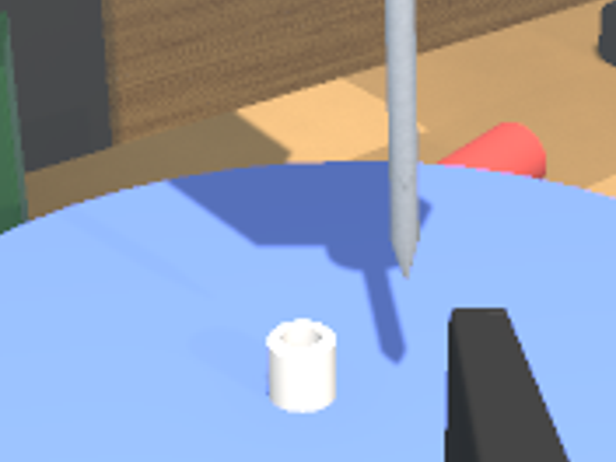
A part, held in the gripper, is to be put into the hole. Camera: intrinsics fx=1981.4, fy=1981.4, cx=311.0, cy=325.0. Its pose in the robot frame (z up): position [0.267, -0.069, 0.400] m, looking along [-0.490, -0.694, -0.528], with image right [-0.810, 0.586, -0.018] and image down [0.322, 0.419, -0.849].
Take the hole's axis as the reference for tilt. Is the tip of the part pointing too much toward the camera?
Yes
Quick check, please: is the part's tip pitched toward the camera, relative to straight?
Yes
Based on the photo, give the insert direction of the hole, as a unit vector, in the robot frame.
[0.00, 0.00, -1.00]
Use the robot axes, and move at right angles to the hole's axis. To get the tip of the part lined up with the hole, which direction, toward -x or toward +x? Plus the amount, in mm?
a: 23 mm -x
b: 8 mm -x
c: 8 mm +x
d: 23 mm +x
c
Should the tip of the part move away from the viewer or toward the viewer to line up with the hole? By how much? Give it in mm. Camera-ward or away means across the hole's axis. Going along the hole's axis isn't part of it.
Away, 3 mm
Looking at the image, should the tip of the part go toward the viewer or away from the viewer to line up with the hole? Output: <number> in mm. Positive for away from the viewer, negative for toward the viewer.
3
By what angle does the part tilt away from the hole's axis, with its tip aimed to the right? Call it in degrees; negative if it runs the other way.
1.4
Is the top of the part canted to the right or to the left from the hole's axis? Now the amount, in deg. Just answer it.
Left, 1.4 deg
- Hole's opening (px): (301, 336)
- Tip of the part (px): (406, 278)
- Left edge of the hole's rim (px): (280, 337)
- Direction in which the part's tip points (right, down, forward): [0.04, 0.90, 0.44]
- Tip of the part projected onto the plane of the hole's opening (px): (405, 350)
